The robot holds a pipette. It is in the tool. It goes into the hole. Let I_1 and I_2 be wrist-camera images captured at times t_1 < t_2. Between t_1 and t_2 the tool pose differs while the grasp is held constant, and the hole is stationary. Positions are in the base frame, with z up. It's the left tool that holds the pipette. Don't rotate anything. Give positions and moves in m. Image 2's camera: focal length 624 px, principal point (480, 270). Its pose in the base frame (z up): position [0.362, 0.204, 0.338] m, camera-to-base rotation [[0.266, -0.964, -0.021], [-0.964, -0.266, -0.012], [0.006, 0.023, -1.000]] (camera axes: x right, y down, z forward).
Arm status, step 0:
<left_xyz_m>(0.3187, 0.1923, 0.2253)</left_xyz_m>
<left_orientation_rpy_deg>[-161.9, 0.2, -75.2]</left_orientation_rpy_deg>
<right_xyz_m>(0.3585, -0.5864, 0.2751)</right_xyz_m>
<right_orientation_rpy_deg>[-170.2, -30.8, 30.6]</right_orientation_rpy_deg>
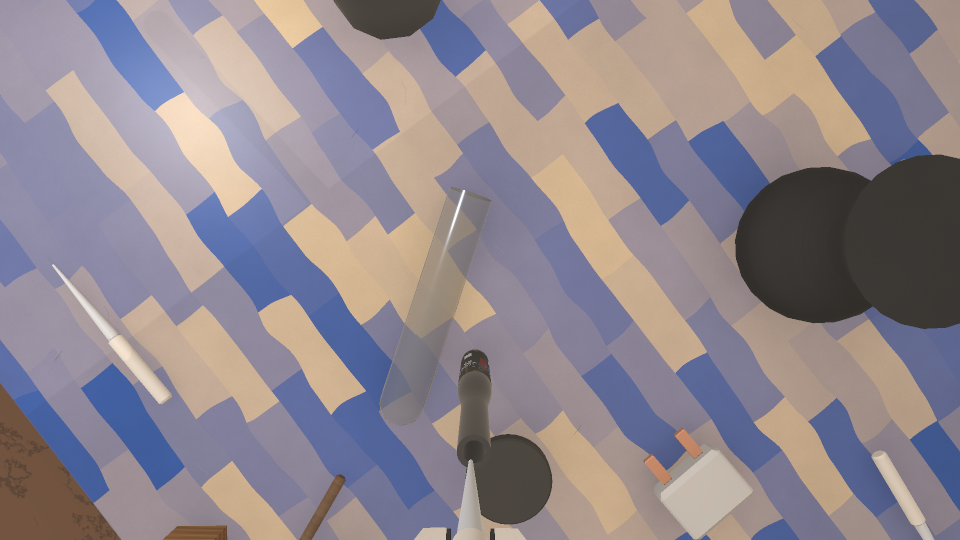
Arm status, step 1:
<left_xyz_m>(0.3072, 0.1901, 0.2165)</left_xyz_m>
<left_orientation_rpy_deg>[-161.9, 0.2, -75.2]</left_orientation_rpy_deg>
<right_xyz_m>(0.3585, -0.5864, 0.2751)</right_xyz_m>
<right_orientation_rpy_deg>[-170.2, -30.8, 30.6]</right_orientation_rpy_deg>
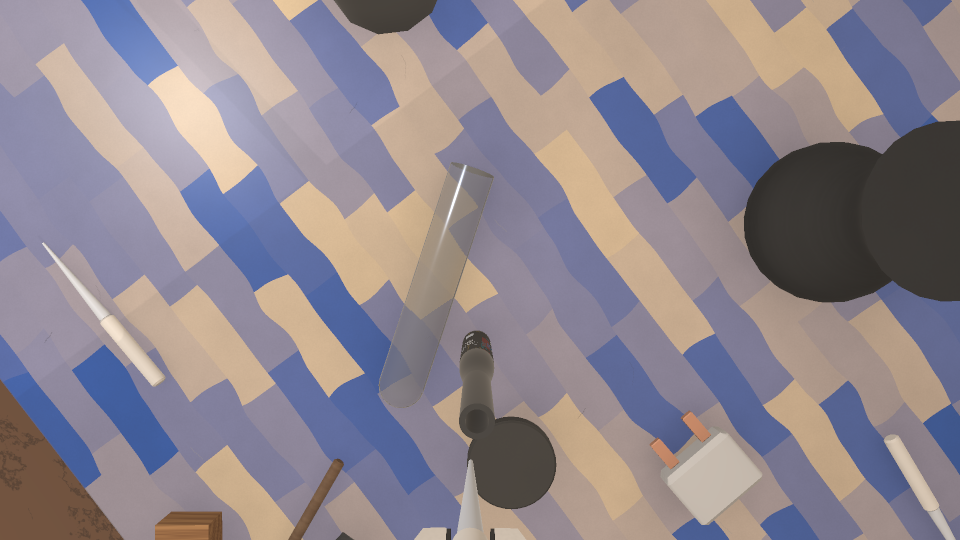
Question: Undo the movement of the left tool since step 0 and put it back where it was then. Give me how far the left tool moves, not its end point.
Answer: (0.0115, 0.0022, 0.0088)
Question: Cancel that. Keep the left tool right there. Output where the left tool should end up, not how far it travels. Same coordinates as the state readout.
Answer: (0.3072, 0.1901, 0.2165)
